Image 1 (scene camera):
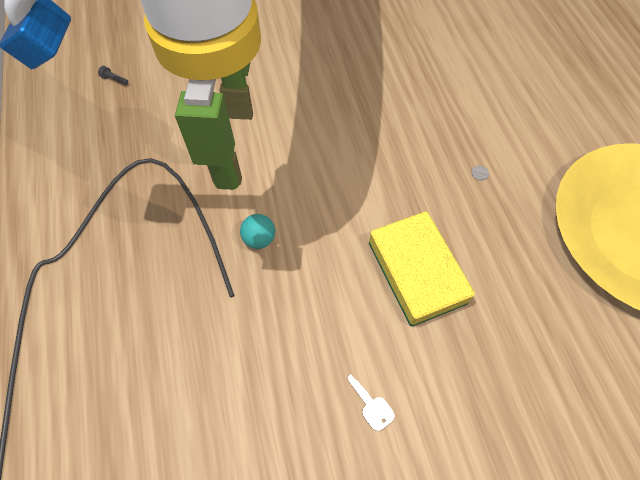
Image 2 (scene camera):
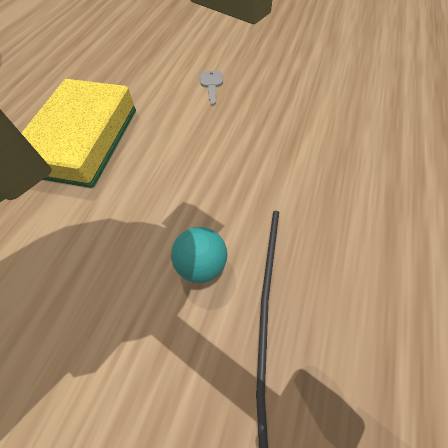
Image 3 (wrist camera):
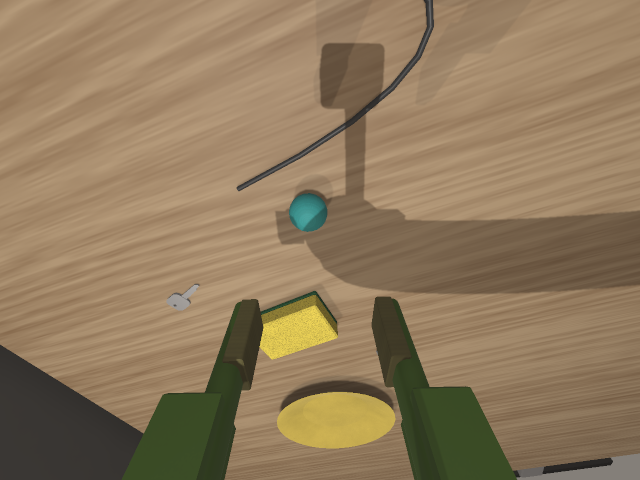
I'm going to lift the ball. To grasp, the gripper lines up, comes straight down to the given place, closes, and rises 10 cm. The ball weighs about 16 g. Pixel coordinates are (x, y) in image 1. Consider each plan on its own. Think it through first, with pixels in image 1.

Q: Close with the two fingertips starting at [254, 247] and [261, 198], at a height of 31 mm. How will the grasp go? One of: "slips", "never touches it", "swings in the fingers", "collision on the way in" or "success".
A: Way in: clear.
The fingers overlap it by 6 mm from their tips.
They meet a corner or a slope.
That's too steep for friction to hold.
Answer: slips

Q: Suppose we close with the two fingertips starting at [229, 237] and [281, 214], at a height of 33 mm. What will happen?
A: Way in: clear.
The fingers overlap it by 5 mm from their tips.
They meet a corner or a slope.
That's too steep for friction to hold.
Answer: It slips out of the fingers as they lift.

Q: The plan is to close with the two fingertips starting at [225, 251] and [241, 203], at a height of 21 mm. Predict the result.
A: Way in: clear.
The fingers overlap it by 7 mm from their tips.
They only catch its edge, so the first finger pushes it aside.
Answer: A finger catches its edge, and pushes it aside.
